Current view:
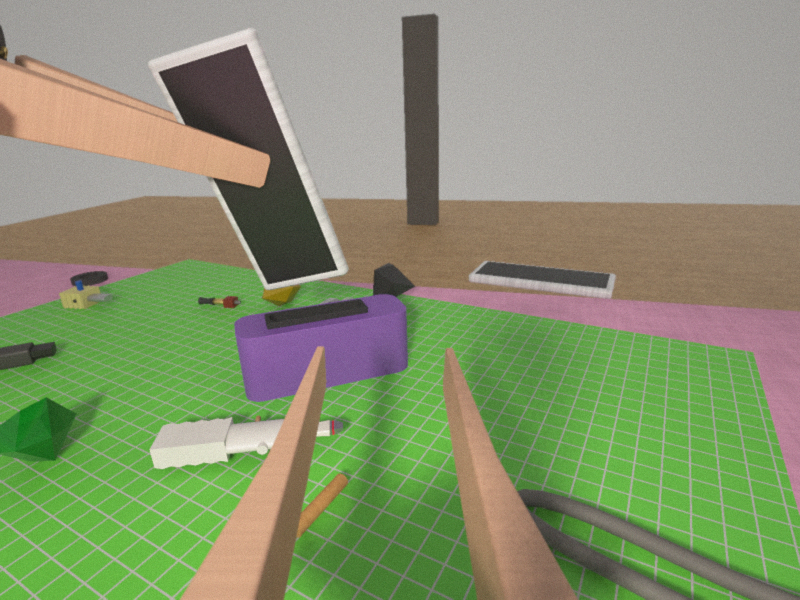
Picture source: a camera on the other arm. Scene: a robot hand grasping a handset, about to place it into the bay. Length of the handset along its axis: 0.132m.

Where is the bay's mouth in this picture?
[316, 310]
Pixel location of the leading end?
[307, 280]
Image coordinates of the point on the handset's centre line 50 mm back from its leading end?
[273, 206]
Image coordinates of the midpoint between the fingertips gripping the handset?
[263, 166]
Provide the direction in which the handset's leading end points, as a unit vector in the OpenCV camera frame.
[0.26, 0.79, 0.56]
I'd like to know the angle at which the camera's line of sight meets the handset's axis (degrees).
62°
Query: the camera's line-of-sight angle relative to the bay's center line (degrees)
68°
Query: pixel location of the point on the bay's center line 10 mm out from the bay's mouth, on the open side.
[314, 295]
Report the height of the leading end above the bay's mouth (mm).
20.4 mm
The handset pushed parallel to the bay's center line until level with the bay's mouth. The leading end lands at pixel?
[310, 310]
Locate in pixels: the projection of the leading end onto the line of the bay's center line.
[313, 279]
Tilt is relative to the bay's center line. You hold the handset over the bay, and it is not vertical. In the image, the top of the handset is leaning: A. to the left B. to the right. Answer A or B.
A
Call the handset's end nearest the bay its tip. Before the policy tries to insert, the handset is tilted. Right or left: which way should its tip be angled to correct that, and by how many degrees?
Left, 16 degrees
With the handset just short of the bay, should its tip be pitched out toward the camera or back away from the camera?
Out toward the camera
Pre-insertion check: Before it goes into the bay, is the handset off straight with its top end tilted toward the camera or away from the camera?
Its top end is tilted 11° toward the camera.
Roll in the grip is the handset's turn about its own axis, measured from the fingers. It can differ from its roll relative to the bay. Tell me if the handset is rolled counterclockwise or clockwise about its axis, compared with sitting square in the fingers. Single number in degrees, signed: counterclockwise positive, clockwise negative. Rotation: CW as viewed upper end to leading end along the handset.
-25
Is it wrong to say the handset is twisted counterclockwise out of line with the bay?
Yes
